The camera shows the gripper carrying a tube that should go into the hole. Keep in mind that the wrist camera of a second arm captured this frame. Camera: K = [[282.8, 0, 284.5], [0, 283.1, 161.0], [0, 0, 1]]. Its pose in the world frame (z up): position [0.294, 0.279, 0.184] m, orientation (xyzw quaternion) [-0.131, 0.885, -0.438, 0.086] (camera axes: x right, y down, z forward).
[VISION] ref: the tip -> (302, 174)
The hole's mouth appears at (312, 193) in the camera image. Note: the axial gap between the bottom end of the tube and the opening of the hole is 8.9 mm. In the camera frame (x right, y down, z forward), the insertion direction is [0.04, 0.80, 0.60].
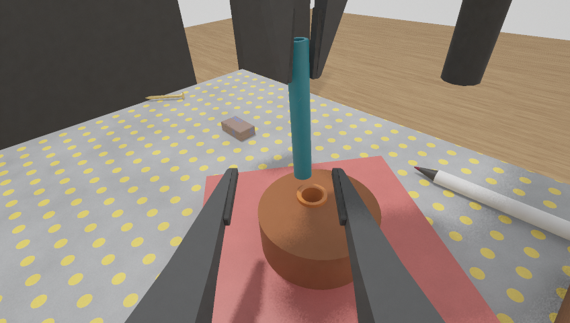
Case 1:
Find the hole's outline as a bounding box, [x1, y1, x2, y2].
[301, 186, 322, 201]

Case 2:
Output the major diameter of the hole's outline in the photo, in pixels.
21

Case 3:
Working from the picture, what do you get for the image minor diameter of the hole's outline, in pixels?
15

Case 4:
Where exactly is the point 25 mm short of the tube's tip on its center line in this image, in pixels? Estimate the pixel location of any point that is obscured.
(301, 136)

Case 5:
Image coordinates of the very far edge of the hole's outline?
(312, 186)

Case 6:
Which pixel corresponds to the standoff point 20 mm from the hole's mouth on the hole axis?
(312, 166)

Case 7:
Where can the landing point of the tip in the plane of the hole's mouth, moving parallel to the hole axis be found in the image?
(302, 185)

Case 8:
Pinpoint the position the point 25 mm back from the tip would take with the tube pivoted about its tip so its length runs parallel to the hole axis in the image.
(302, 138)

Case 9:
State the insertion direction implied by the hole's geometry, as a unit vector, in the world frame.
[0.00, 0.00, -1.00]

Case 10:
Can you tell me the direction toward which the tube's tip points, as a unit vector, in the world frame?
[-0.05, 0.04, -1.00]

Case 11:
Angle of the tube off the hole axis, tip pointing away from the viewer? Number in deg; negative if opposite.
-3

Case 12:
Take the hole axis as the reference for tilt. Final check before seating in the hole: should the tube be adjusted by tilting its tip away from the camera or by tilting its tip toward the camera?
It should be adjusted by tilting its tip 3° away from the camera.

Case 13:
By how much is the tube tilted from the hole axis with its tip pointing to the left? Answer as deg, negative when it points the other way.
-2

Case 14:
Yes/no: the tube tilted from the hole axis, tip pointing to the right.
yes

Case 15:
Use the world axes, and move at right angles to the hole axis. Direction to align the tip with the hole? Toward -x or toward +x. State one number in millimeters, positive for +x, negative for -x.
-7

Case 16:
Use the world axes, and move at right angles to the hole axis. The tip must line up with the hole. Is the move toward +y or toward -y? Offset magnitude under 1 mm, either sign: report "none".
+y

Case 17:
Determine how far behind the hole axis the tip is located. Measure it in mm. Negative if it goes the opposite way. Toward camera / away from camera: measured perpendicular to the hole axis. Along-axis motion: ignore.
7

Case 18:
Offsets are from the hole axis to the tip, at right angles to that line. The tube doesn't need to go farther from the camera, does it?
No, it doesn't.

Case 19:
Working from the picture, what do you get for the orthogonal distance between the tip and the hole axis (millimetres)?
9
